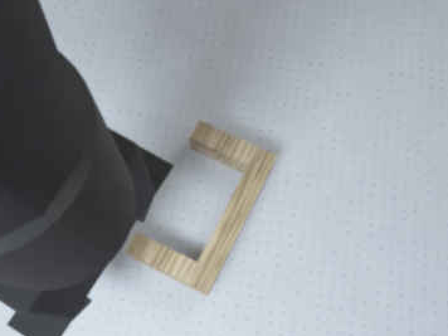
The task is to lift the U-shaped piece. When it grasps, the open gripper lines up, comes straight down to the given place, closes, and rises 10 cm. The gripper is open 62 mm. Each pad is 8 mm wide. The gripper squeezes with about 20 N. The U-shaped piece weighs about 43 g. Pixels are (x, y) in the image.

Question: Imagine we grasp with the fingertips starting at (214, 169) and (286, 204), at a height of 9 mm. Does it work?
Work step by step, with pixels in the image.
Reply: Way in: clear.
The fingers overlap it by 11 mm from their tips.
Width at the pads: 16 mm
Once gripped, the pads press on it head-on.
Weight: about 43 g
Center of mass: (214, 211), 34 mm horizontally from the middle of where it's gripped
The pads can hold that.
Answer: Yes
